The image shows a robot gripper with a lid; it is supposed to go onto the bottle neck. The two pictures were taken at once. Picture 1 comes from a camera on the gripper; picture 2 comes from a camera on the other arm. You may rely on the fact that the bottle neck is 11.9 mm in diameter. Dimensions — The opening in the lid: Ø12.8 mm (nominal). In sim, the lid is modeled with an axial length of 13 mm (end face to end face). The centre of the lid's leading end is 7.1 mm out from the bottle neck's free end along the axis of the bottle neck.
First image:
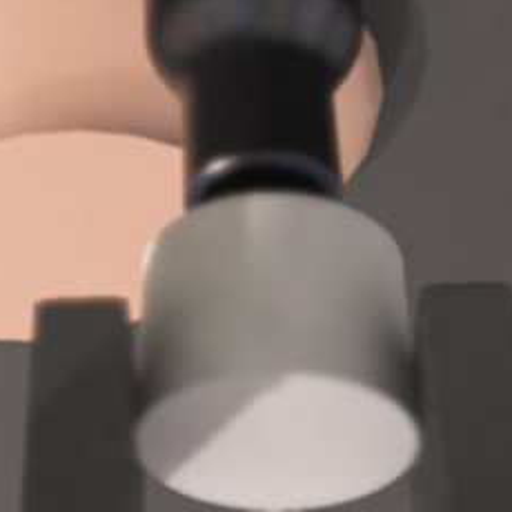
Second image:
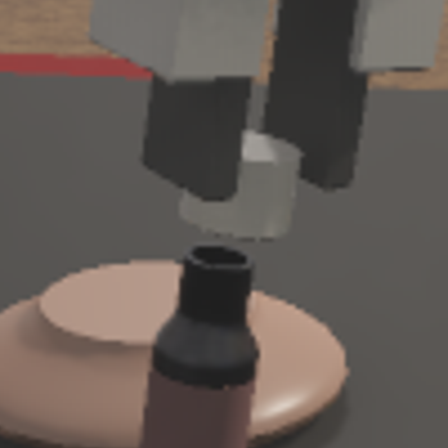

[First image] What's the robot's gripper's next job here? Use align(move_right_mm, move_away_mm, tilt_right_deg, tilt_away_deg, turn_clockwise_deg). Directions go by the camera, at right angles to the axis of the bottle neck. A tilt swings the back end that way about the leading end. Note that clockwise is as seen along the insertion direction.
align(-0.3, 2.9, 2, 0, 0)
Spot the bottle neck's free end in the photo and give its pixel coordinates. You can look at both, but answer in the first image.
(263, 204)
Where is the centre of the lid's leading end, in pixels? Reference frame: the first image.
(272, 266)
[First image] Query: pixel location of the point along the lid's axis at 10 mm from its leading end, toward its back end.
(274, 401)
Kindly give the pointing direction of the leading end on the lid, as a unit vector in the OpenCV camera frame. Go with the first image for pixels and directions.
[0.02, -0.68, 0.73]
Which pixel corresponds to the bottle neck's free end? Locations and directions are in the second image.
(219, 256)
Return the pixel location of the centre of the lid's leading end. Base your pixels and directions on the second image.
(234, 221)
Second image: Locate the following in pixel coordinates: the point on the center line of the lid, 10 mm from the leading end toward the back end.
(244, 162)
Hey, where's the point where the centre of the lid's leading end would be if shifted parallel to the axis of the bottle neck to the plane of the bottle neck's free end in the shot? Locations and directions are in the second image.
(228, 262)
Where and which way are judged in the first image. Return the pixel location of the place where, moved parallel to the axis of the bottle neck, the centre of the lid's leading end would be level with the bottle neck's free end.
(267, 180)
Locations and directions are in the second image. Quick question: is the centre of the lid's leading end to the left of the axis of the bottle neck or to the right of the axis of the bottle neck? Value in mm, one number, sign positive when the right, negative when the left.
2
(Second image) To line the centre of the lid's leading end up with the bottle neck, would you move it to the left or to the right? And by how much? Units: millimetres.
Left, 2 mm
